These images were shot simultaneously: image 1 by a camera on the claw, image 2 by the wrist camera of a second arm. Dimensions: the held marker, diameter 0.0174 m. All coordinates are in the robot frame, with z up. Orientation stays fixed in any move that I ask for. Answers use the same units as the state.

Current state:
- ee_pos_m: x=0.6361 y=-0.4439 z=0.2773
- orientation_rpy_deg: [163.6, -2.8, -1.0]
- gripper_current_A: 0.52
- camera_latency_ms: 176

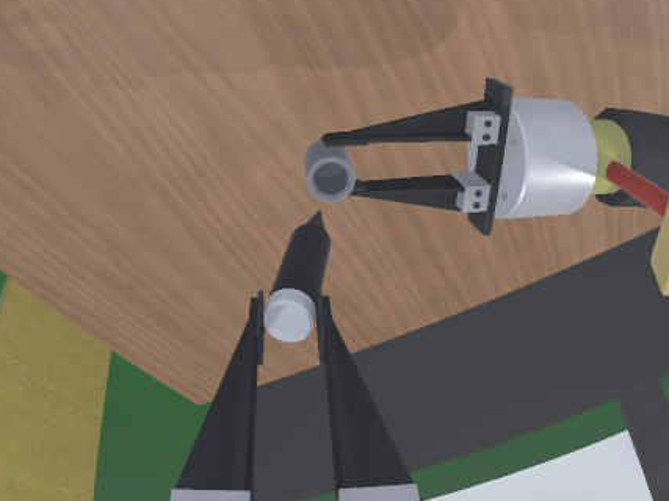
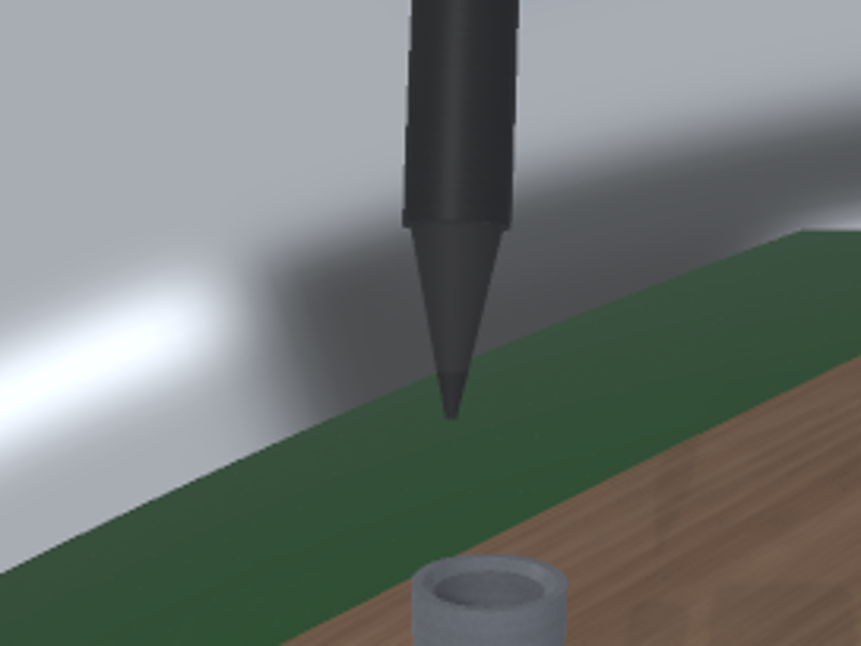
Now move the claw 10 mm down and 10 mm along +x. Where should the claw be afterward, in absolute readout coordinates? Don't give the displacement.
x=0.6461 y=-0.4439 z=0.2673
